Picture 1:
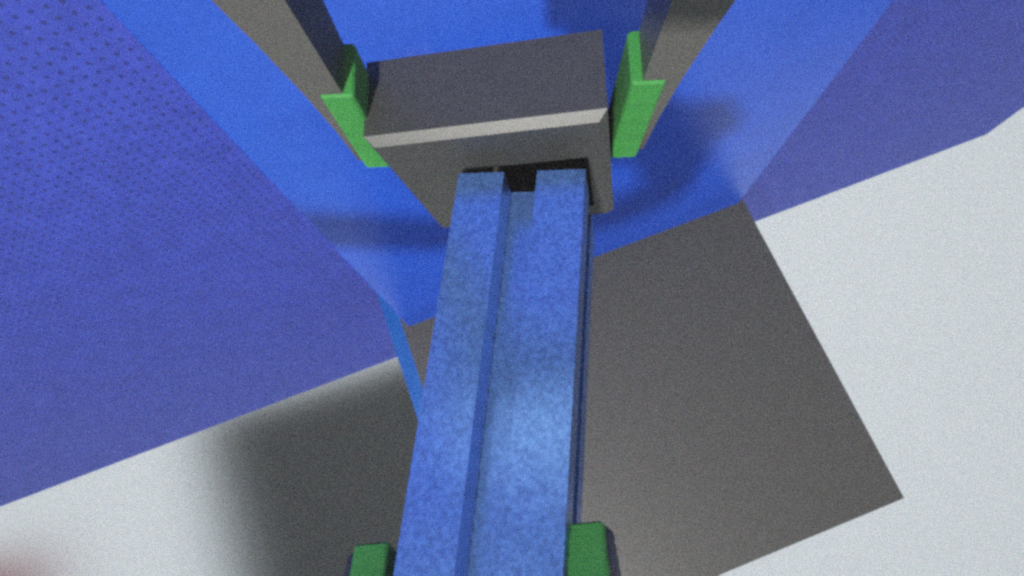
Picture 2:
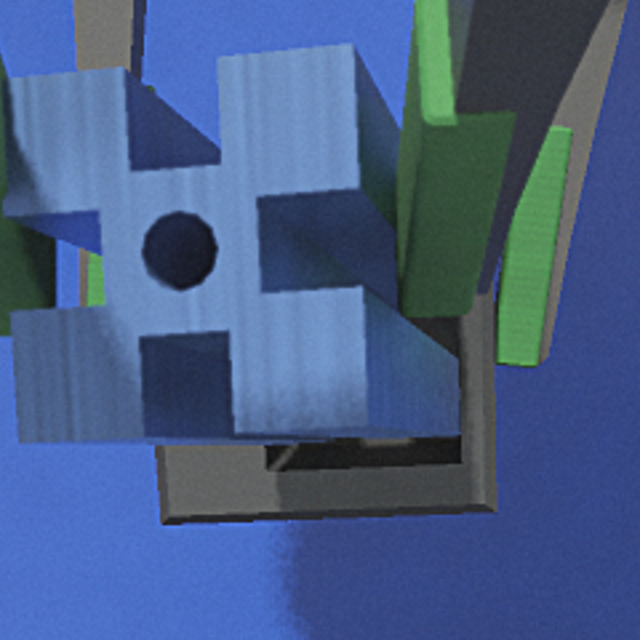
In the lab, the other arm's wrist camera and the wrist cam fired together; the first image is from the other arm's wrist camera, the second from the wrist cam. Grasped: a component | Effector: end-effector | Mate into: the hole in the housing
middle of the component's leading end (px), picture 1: (531, 206)
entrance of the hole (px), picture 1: (532, 189)
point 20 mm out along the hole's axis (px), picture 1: (535, 261)
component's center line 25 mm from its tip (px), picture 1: (522, 296)
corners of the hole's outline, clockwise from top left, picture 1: (461, 170), (587, 157), (594, 205), (489, 215)
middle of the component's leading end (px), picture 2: (356, 339)
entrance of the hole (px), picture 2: (359, 369)
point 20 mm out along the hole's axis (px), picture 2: (353, 390)
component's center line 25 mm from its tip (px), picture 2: (332, 326)
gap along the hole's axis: 7 mm
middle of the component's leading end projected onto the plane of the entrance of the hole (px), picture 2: (358, 332)
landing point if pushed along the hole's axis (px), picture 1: (530, 180)

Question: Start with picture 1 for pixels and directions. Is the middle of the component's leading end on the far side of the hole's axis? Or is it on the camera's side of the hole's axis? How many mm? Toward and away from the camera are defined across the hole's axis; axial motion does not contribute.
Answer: 6 mm to the camera's side

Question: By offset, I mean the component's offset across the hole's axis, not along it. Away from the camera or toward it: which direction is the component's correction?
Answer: Away from the camera.

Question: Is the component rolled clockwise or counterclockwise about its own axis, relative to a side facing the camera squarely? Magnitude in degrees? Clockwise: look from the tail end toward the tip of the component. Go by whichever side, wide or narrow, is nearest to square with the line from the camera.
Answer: 12.4° counterclockwise

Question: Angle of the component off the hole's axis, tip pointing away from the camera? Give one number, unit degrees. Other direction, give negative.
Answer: 10.5

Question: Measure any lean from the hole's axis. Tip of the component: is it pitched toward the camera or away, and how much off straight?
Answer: Away, 10.5°

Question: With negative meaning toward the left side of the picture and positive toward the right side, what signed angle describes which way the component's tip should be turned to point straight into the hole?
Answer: -6.4°

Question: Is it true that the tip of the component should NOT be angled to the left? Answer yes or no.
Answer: no

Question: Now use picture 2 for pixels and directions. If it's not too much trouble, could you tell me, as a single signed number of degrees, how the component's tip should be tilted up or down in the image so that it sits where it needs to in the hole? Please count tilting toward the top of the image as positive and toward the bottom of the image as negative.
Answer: +10.9°
